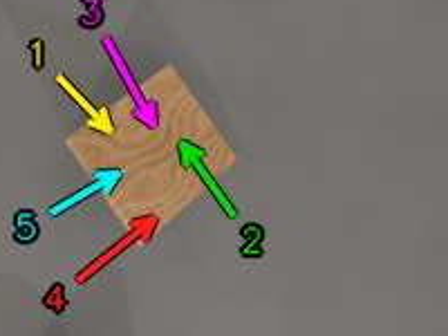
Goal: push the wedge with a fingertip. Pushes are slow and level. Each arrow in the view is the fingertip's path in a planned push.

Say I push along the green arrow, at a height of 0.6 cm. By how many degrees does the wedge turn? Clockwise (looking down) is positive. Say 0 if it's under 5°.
-36
